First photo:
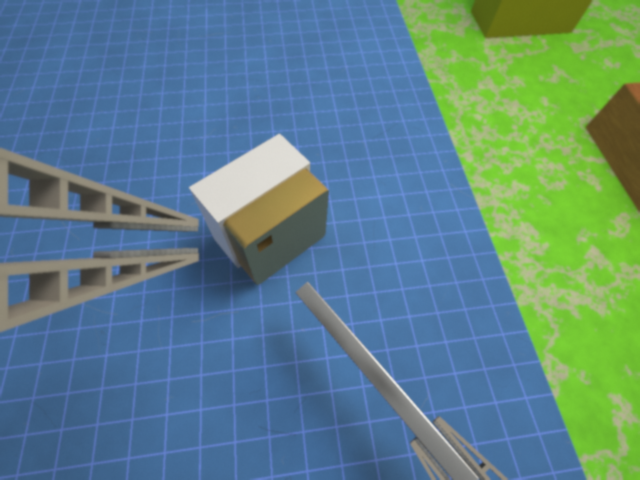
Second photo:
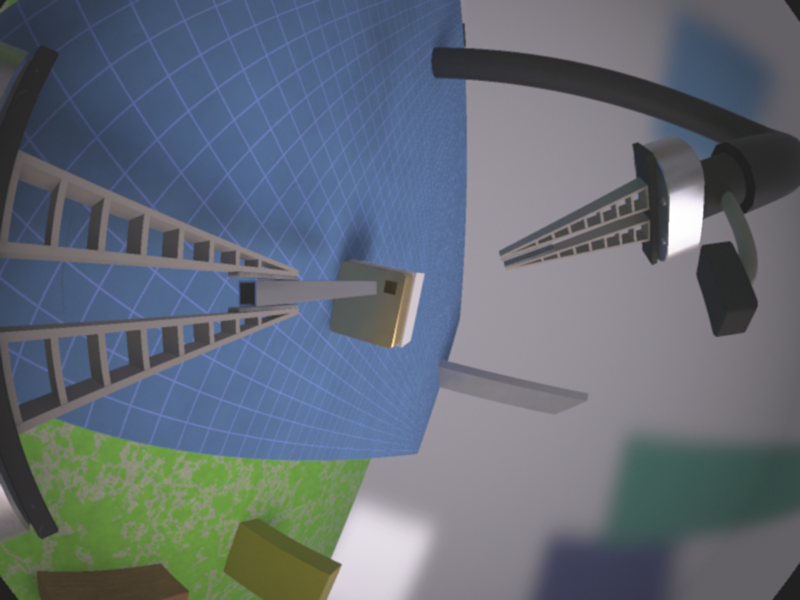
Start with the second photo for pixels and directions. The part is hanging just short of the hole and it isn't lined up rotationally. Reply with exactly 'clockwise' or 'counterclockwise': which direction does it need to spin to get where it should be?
clockwise
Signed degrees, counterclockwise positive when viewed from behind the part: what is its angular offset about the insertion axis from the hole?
+12
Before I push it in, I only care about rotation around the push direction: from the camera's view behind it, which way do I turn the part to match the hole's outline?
Clockwise
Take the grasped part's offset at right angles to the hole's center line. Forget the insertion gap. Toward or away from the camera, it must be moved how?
Toward the camera
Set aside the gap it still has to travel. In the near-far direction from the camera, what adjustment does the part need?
Move it nearer the camera.
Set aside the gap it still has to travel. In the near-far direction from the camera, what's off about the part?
It's too far from the camera.
